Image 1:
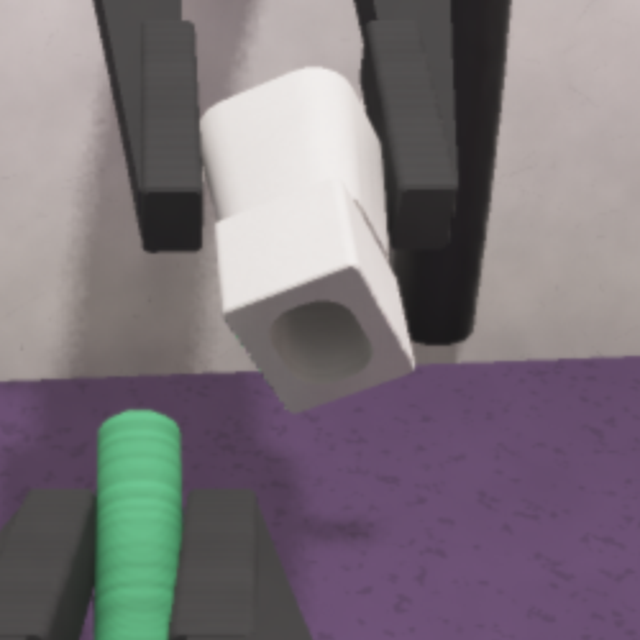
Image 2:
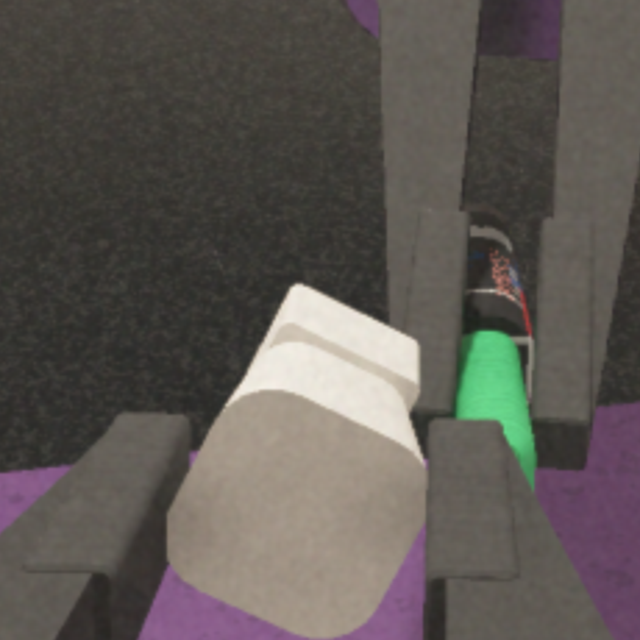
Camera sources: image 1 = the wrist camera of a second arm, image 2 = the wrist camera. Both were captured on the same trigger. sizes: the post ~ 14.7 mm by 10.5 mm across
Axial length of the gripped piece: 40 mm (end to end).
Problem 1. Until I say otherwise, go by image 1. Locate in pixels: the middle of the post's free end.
(139, 436)
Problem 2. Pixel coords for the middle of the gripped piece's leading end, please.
(321, 343)
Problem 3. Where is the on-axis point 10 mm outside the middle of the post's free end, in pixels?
(139, 378)
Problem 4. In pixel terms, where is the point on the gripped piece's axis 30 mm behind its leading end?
(297, 189)
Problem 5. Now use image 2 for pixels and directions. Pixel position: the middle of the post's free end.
(496, 480)
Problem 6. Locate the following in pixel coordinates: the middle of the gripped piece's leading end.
(320, 386)
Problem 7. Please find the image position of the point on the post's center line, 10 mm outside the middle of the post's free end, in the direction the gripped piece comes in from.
(498, 510)
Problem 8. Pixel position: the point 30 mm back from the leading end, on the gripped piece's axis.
(303, 479)
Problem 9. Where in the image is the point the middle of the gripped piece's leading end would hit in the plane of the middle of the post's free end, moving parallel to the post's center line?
(322, 378)
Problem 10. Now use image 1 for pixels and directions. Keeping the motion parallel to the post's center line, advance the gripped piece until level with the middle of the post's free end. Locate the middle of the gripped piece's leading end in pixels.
(324, 363)
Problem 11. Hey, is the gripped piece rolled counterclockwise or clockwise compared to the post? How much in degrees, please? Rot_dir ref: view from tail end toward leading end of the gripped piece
Clockwise, 26.5 degrees
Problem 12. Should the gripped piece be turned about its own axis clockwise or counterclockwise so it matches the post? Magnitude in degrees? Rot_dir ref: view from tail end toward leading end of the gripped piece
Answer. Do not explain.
Counterclockwise, 26.5 degrees
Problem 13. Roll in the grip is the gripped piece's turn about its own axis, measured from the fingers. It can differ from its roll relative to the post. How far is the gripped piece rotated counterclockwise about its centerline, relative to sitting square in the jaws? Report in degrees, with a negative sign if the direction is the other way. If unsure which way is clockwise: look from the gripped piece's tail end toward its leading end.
-26.5
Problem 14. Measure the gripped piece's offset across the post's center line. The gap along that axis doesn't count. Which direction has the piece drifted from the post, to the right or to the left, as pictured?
It has drifted to the right.
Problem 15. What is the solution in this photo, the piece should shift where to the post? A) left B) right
A
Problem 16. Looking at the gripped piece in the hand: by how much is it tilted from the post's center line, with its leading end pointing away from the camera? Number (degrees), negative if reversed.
-1.1
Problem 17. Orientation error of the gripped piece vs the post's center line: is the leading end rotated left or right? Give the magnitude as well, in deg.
Right, 1.3 degrees
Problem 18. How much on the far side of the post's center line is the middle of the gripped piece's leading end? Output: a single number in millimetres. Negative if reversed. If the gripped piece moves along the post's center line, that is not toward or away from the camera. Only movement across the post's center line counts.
-12
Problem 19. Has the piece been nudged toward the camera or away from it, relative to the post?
Toward it
